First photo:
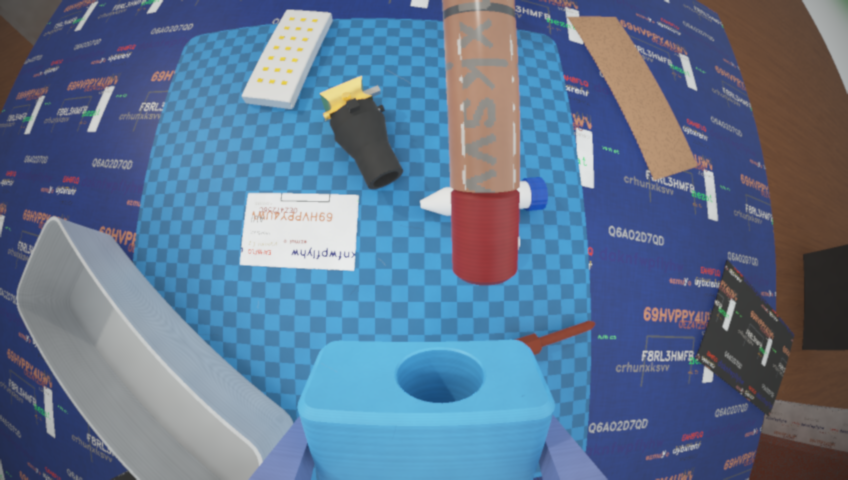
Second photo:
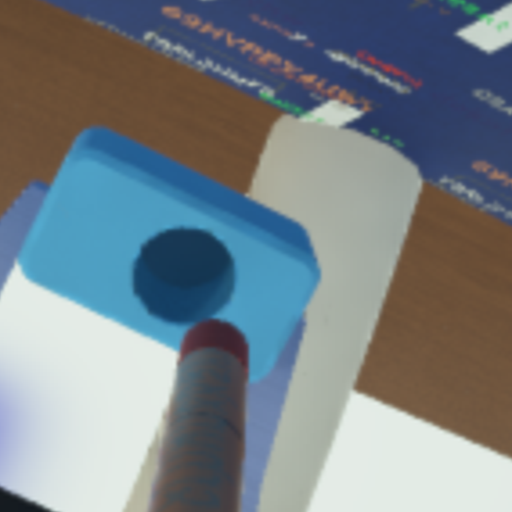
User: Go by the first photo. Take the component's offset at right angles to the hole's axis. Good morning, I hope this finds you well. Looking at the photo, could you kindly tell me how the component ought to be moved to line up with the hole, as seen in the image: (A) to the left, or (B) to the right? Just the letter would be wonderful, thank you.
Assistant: A
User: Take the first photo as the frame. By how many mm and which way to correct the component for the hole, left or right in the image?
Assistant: 7.3 mm left
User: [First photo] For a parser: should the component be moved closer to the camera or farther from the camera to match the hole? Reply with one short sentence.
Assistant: It should be moved farther from the camera.
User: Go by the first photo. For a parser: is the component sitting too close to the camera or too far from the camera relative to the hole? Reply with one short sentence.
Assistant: It is too close to the camera.
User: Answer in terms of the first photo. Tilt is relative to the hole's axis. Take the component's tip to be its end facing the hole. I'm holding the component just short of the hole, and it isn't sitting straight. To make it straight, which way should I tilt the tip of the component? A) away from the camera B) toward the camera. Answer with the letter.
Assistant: B
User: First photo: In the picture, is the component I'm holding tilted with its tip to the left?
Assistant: No
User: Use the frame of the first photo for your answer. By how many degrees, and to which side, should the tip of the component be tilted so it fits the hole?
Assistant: 2° to the left
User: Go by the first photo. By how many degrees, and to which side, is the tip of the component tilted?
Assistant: 2° to the right
